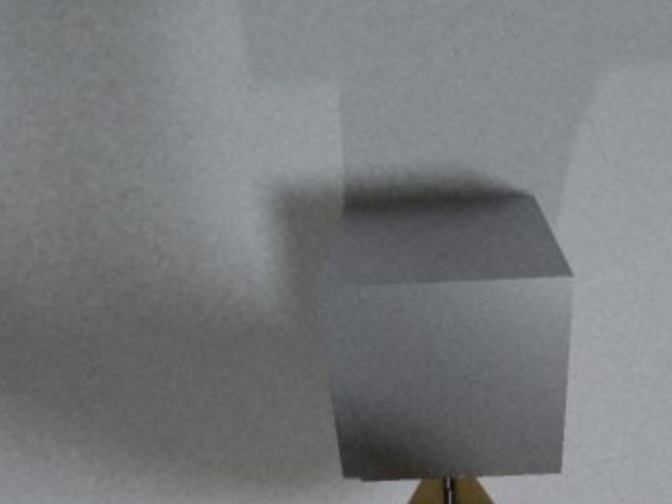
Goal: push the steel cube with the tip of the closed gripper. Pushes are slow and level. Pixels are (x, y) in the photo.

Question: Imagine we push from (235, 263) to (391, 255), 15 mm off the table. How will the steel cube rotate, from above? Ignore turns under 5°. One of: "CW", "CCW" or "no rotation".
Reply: CW

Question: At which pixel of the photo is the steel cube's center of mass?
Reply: (445, 329)

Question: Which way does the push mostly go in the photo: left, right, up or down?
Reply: right
